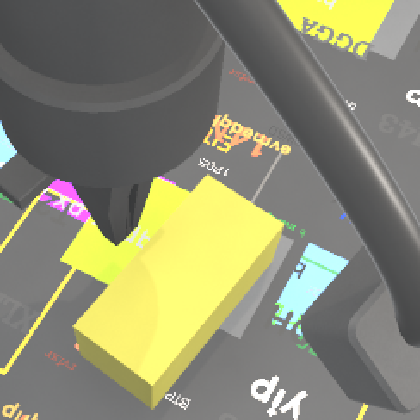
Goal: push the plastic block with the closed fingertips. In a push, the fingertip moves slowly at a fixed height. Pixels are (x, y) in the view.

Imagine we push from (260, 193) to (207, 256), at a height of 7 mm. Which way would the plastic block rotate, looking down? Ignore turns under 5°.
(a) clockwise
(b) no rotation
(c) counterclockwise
b
